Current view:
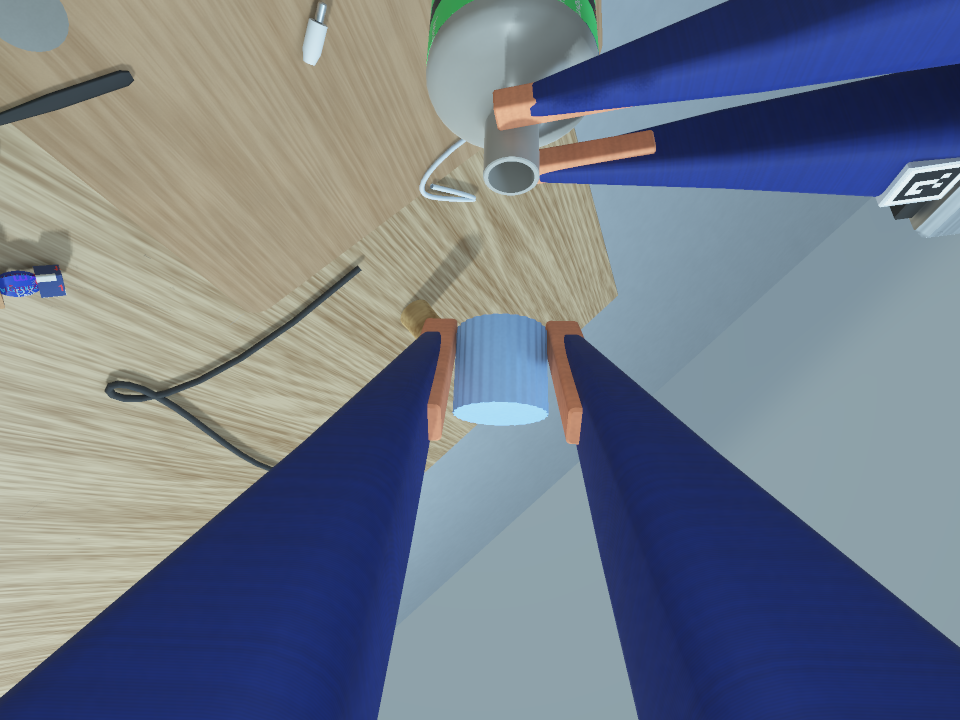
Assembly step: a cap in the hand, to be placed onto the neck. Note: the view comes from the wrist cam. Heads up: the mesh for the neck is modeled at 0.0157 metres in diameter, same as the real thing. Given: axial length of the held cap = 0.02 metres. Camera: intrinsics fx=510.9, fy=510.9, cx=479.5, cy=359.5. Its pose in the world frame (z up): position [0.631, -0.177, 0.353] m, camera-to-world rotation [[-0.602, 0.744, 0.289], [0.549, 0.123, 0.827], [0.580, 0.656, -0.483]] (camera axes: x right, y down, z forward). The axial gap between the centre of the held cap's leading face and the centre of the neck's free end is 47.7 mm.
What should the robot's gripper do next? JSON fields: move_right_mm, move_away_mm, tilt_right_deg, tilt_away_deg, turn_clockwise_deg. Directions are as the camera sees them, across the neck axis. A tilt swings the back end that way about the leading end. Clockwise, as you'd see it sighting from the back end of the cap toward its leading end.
{"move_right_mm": 2.1, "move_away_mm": 2.0, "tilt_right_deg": 0, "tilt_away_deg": 0, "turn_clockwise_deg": 0}
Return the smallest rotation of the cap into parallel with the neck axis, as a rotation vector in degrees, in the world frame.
[0, 0, 0]
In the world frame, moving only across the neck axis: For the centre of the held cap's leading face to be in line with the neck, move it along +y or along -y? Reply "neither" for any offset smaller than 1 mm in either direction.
+y
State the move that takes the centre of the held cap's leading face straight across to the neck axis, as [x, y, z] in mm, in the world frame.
[-0.2, 2.8, 0.9]
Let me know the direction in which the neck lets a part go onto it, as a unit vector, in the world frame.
[-0.61, 0.19, -0.77]
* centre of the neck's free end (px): [511, 177]
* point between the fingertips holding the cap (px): [501, 332]
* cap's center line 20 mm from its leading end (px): [500, 413]
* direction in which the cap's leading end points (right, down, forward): [0.03, -0.94, 0.35]
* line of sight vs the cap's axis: 67°
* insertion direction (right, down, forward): [0.03, -0.94, 0.35]
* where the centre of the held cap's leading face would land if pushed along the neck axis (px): [503, 172]
